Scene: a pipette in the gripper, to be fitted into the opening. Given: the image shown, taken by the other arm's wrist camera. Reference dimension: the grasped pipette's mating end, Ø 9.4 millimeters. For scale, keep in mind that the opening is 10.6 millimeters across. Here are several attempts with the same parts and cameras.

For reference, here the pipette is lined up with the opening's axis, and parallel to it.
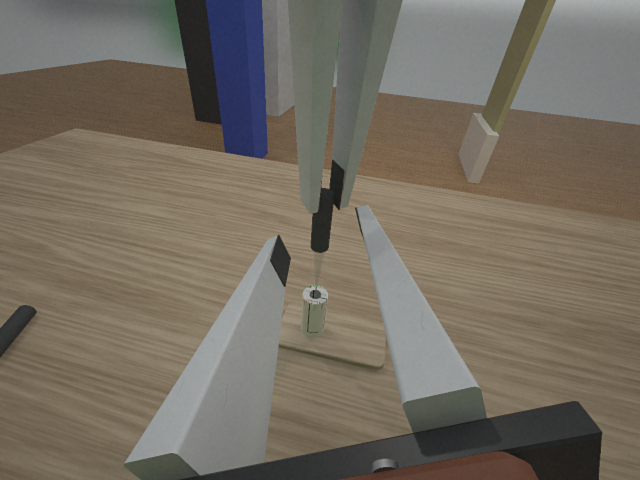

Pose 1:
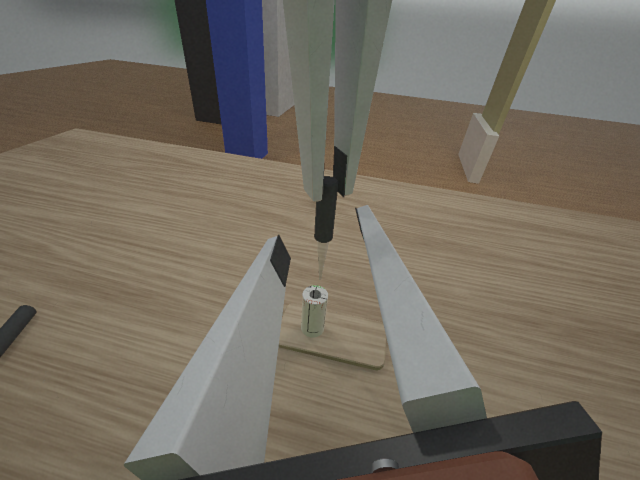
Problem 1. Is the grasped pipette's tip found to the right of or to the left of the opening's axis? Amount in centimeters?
right, 0.27 cm
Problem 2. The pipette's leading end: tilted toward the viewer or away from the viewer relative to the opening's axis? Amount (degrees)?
0°
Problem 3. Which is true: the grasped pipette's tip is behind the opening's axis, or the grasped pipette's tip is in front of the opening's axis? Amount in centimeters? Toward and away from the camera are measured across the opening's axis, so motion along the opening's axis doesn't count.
behind, 0.14 cm
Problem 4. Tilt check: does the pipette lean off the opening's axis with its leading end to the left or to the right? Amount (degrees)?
right, 1°
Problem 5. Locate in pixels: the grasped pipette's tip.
[320, 279]
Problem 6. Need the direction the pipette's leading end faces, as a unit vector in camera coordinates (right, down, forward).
[-0.06, 0.79, 0.61]

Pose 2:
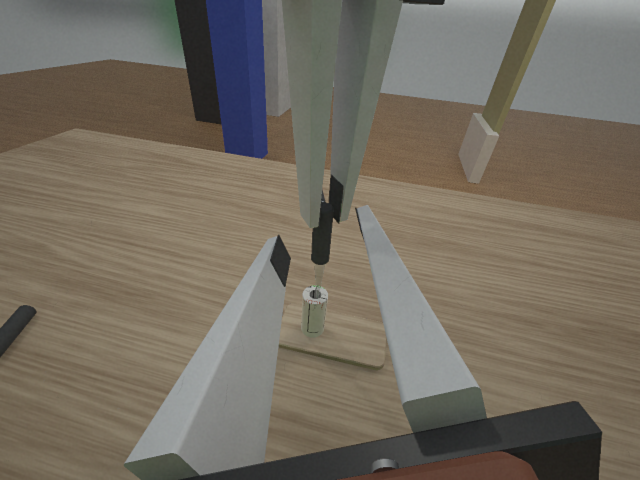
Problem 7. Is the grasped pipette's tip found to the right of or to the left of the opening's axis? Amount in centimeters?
right, 0.20 cm
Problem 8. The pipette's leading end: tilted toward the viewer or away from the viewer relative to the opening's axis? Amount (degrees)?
0°
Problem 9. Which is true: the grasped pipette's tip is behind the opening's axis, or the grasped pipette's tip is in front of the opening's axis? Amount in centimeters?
in front, 0.36 cm
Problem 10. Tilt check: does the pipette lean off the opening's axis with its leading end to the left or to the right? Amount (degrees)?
right, 1°
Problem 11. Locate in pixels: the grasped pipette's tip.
[317, 297]
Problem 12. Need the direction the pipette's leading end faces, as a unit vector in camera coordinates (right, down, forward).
[-0.05, 0.79, 0.61]

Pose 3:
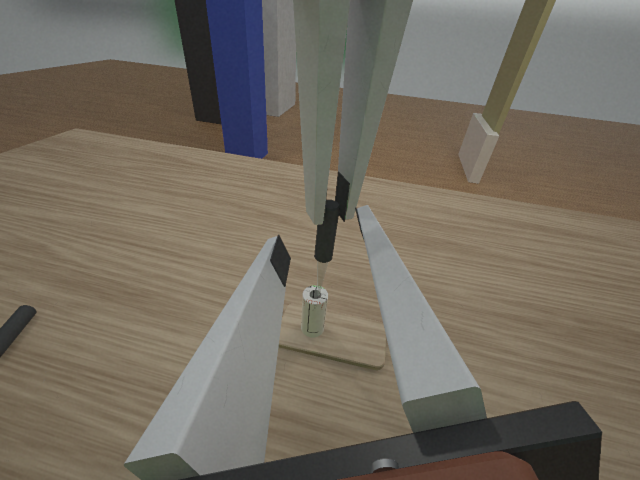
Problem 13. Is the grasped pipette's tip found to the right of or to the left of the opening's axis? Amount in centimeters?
right, 0.26 cm
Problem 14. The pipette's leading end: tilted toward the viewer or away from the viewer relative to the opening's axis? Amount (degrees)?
0°
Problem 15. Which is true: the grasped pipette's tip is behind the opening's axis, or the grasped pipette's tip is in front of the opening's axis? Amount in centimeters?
in front, 0.38 cm
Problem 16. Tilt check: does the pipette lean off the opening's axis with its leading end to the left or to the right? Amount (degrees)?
left, 1°
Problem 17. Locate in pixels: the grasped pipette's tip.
[318, 295]
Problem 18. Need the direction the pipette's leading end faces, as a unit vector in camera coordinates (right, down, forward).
[-0.09, 0.79, 0.61]

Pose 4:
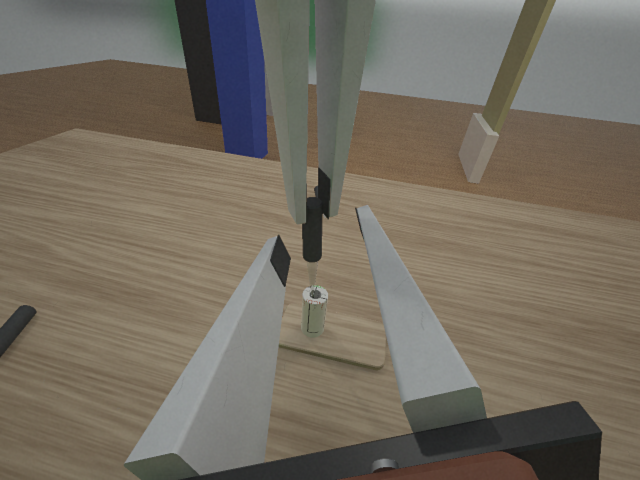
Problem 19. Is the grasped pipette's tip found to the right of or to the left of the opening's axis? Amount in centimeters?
left, 0.24 cm
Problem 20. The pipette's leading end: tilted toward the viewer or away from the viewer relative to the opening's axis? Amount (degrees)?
away, 1°
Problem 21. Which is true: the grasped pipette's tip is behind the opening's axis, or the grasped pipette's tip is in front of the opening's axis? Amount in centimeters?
in front, 0.87 cm
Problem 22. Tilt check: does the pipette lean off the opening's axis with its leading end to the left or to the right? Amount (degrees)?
right, 3°
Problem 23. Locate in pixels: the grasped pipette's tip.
[312, 295]
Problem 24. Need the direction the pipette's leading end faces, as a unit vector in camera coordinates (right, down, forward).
[-0.01, 0.78, 0.62]

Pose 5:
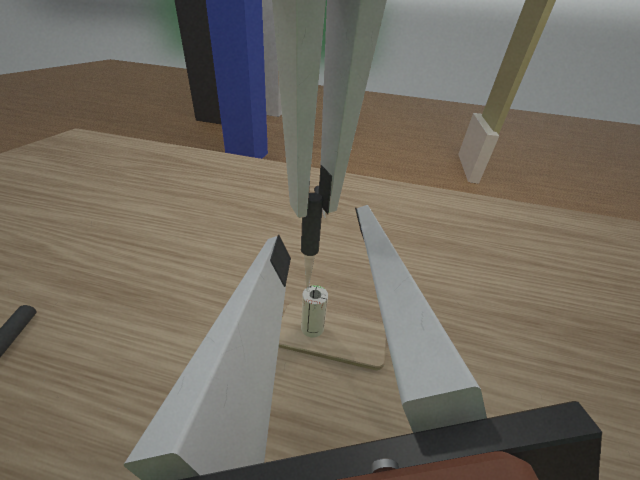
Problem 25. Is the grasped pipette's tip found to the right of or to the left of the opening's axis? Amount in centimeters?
left, 0.72 cm
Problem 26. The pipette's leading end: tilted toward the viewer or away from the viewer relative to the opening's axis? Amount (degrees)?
0°
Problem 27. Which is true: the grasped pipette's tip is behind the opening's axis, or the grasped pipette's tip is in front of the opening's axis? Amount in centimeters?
behind, 0.04 cm
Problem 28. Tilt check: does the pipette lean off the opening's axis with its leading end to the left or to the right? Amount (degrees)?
0°
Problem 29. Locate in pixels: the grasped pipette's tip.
[307, 289]
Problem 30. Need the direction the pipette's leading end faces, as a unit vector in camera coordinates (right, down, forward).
[-0.07, 0.79, 0.61]

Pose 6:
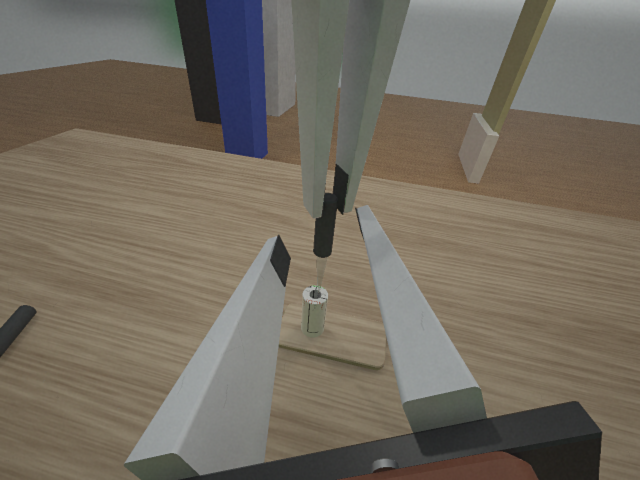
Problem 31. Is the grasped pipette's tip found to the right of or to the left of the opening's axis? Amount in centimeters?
right, 0.25 cm
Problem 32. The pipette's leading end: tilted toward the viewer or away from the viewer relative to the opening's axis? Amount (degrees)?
0°
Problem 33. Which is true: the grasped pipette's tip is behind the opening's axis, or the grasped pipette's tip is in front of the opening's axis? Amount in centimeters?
in front, 0.46 cm
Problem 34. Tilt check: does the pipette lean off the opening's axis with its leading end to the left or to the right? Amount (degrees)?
0°
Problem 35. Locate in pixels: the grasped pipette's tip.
[318, 292]
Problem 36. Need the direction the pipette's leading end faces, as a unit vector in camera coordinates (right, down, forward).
[-0.07, 0.79, 0.61]

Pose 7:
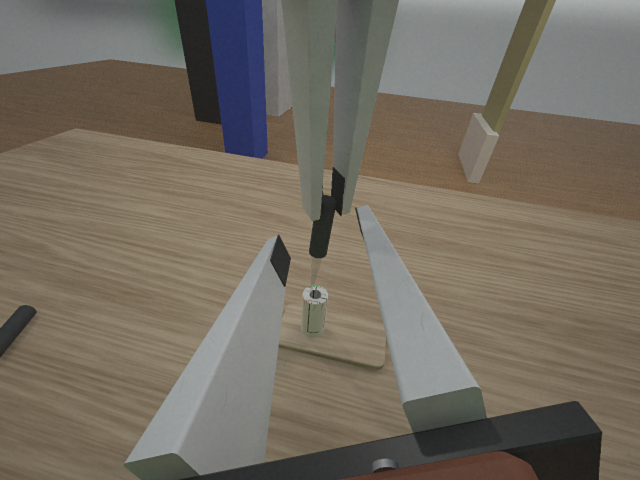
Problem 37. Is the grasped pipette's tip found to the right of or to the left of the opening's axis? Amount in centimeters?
left, 0.38 cm
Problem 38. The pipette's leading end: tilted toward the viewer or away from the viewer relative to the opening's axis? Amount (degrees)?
toward, 1°
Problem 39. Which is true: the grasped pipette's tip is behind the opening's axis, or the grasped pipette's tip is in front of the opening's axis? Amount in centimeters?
in front, 0.20 cm
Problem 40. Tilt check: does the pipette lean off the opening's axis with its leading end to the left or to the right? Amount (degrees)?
left, 4°
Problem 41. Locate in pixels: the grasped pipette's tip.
[311, 292]
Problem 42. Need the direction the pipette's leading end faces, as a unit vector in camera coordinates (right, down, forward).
[-0.13, 0.80, 0.59]
